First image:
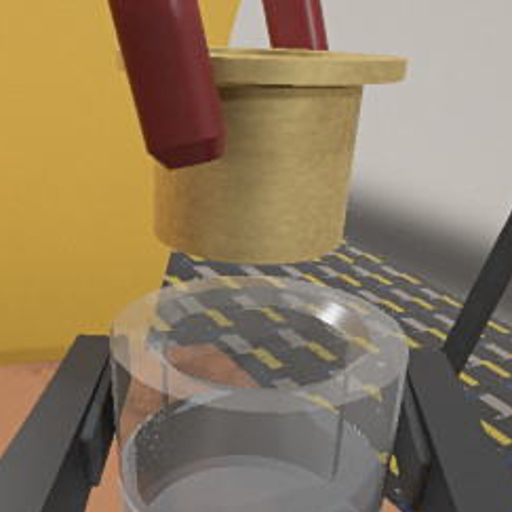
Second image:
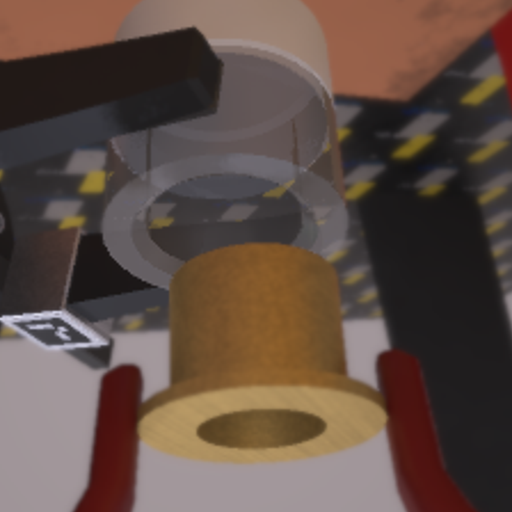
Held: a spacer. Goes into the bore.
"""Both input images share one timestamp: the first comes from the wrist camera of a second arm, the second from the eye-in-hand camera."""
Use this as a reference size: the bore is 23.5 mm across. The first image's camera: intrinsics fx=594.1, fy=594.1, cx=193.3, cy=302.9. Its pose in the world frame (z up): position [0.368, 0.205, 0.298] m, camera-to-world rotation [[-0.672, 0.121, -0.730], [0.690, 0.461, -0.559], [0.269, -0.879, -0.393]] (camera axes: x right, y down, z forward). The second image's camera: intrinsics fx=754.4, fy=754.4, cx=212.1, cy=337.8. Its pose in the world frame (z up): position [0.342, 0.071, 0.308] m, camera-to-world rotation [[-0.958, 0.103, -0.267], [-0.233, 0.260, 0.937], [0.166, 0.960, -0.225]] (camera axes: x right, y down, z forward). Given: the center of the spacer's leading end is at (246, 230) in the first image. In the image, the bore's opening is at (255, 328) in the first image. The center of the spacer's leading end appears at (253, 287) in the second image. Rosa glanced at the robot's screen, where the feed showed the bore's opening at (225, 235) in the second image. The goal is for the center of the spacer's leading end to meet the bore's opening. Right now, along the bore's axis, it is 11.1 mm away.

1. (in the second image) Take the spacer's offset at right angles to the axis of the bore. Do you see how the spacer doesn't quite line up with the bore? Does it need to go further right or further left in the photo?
It needs to go further left.
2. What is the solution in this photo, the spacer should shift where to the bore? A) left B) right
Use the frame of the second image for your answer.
A
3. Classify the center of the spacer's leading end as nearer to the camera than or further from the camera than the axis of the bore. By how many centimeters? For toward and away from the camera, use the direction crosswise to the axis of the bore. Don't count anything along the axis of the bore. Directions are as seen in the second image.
0.33 cm nearer
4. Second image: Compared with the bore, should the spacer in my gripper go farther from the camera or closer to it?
It should go farther from the camera.
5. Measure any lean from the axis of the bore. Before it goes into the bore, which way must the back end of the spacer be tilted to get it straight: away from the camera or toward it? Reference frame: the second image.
The back end must be tilted 2° toward the camera.
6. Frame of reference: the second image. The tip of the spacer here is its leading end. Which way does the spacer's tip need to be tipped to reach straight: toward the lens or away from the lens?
Away from the lens, by 2°.
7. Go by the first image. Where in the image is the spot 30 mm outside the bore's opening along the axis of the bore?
(267, 68)
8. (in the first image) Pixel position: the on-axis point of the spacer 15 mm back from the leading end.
(255, 103)
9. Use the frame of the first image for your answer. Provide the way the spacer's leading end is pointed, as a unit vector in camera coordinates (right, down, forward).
[-0.03, 0.91, 0.42]
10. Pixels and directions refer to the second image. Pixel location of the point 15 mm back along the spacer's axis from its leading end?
(259, 390)
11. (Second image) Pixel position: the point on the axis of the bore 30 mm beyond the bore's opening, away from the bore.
(231, 427)
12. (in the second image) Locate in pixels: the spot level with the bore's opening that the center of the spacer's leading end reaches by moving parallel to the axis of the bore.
(249, 220)
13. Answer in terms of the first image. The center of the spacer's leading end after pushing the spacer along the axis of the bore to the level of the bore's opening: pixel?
(243, 312)
